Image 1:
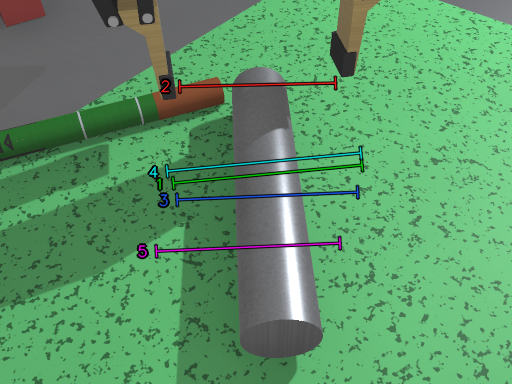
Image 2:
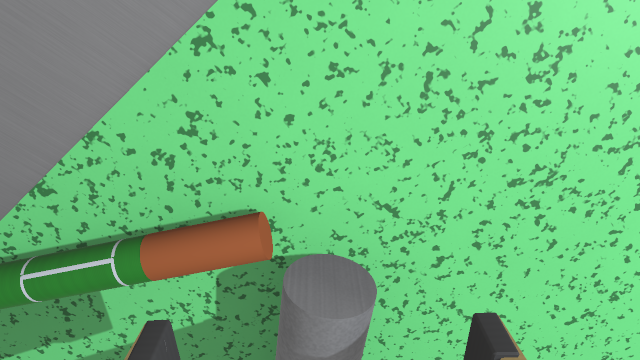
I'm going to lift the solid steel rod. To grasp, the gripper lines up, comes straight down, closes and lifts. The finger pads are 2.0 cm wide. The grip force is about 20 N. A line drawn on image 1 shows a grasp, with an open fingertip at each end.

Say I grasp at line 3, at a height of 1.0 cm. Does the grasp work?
Yes
